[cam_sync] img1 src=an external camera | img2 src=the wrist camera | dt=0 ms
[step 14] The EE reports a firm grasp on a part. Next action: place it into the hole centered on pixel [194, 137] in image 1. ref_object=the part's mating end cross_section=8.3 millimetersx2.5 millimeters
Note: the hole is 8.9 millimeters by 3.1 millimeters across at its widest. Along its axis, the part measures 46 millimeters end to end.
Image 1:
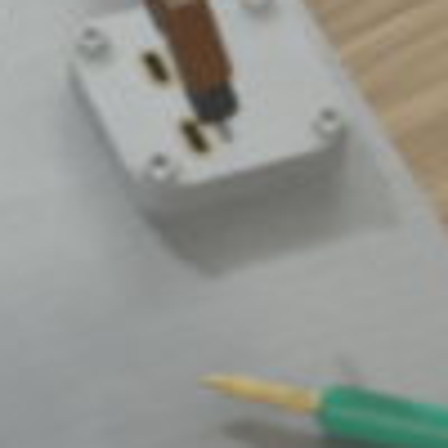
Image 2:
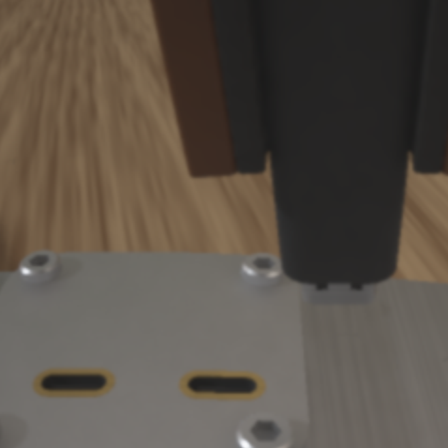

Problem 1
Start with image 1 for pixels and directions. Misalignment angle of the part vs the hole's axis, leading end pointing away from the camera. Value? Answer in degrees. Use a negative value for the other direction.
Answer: -2.2
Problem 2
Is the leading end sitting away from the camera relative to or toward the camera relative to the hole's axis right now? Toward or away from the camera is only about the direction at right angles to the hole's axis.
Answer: toward
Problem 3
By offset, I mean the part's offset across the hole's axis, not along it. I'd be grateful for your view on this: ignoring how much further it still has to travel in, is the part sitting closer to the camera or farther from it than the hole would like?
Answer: closer
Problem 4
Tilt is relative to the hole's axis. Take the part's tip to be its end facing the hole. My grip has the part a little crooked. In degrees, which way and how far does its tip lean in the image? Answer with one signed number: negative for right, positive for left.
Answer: -18.1°
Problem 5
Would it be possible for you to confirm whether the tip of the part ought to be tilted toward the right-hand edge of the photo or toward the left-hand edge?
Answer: It ought to be tilted toward the left-hand edge.
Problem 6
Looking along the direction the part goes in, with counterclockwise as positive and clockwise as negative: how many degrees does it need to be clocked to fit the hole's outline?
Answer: 4.0°
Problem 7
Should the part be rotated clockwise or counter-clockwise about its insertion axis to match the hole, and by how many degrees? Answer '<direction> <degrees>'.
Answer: counter-clockwise 4.0
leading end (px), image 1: [223, 130]
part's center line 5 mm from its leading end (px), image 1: [216, 111]
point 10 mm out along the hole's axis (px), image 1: [197, 101]
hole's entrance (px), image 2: [222, 385]
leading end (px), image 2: [339, 296]
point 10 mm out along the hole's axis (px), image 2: [224, 323]
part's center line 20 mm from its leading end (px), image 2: [339, 160]
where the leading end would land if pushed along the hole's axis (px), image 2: [321, 390]
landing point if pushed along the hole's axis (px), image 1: [218, 184]
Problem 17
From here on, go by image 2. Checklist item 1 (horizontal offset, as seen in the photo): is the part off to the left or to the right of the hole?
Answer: Right
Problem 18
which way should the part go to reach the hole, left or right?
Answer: left
